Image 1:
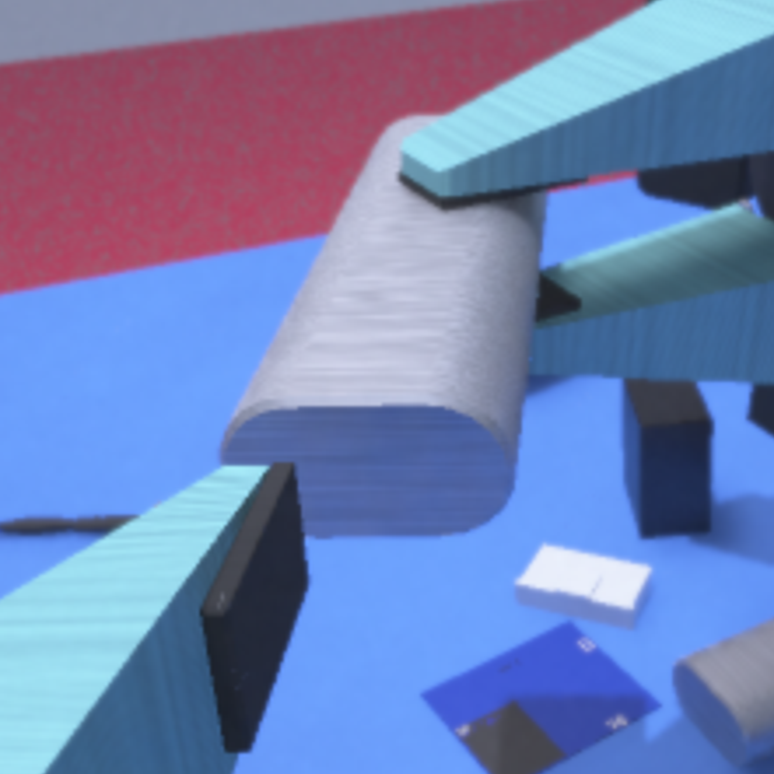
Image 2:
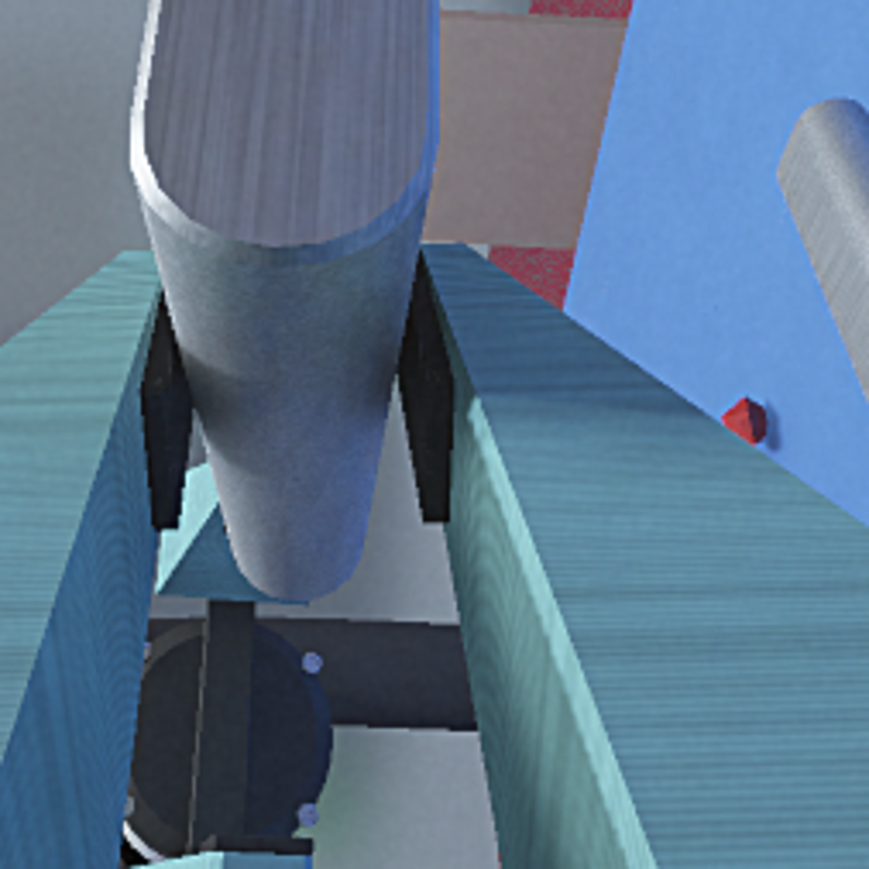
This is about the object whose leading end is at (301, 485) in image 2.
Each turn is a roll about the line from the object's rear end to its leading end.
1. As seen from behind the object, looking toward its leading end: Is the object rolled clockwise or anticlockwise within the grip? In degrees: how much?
Clockwise, 5°
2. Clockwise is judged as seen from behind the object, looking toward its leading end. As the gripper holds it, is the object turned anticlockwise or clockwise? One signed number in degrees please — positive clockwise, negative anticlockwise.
+5
